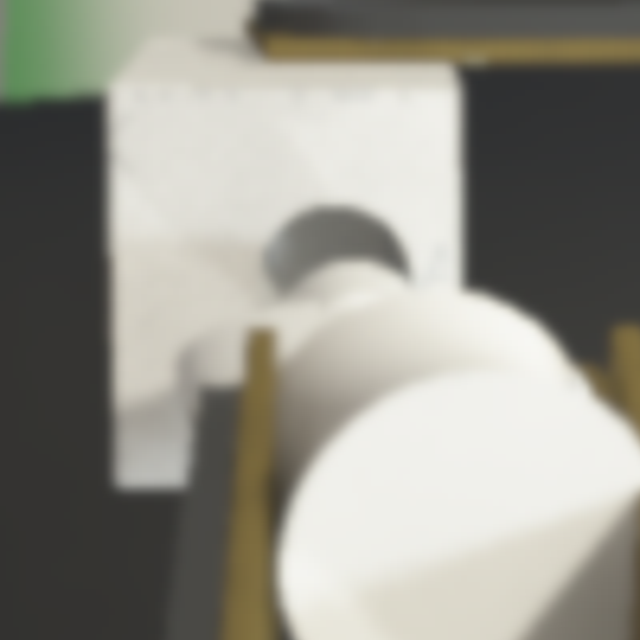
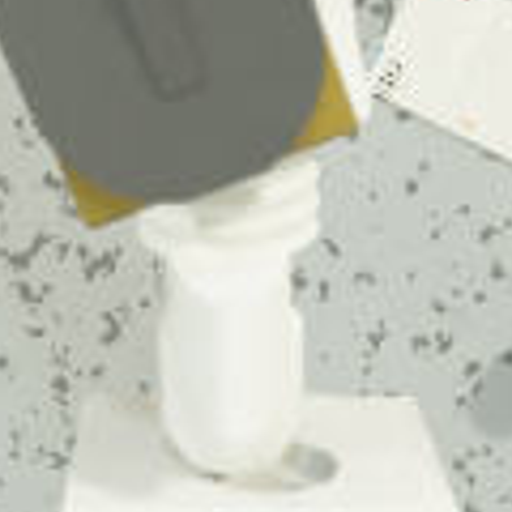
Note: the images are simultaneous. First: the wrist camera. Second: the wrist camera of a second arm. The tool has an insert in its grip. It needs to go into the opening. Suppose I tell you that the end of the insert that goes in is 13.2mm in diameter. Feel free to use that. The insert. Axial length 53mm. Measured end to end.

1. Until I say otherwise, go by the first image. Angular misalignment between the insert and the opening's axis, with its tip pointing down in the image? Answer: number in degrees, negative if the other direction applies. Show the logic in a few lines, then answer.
Tip at [344, 326]
50 mm back along its center line: [466, 538]
If it were straight, that would be at [336, 519]
The difference has a component of 23.6 px down in the image
At about 14.51 px/mm, that's 23.6 / 14.51 = 1.6 mm
Its tail end leans asin(1.6 / 50) = 2° that way, so its tip points up in the image
Answer: -2
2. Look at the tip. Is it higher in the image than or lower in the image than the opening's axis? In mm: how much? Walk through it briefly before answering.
Tip at [344, 326], opening at [335, 278]
Gap along the axis ≈ 2.4 mm
Pushed straight in, it lands at [345, 319]
Its miss has a component of 40.7 px down in the image
Scale that way ≈ 11.09 px/mm
Offset = 40.7 / 11.09 = 3.7 mm
Answer: Lower, 3.7 mm
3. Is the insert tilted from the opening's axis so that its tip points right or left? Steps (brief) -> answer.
Tip at [344, 326]
50 mm back along its center line: [466, 538]
If it were straight, that would be at [336, 519]
The difference has a component of 130.6 px right
At about 15.54 px/mm, that's 130.6 / 15.54 = 8.4 mm
Its tail end leans asin(8.4 / 50) = 10° that way, so its tip points left
Answer: Left
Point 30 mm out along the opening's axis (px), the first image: [329, 371]
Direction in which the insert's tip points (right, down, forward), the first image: [-0.17, -0.16, 0.97]
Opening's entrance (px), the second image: [270, 465]
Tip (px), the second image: [232, 445]
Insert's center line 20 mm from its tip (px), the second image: [228, 254]
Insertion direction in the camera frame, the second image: [0.00, 0.93, 0.36]
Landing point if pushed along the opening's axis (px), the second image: [232, 468]
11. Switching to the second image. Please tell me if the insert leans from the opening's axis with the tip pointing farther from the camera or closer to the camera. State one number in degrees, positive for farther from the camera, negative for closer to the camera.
10
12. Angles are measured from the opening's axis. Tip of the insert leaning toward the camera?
No
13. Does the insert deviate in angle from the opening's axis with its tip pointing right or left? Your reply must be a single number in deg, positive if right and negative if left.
1
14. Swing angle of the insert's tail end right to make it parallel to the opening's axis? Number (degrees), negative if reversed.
1
